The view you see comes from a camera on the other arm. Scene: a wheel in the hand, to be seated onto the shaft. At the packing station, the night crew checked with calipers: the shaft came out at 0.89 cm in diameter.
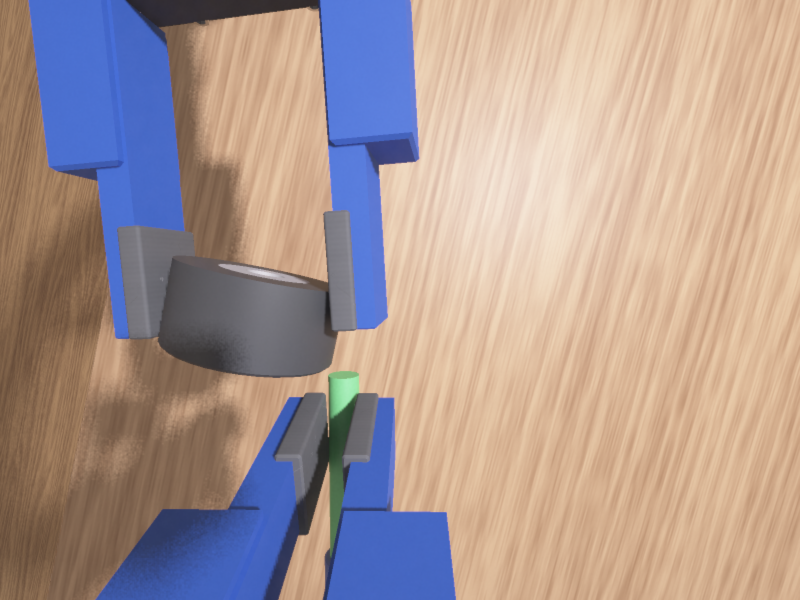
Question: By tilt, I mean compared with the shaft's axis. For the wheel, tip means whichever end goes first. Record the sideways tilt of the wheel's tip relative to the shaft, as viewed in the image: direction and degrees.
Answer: Left, 11.9°
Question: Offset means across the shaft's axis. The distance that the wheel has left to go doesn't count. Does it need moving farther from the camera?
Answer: Yes.
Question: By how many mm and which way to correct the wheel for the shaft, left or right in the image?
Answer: 25.1 mm right
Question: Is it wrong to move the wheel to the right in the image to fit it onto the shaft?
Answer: No
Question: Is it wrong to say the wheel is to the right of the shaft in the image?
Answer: Yes
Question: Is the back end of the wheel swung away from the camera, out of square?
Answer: No
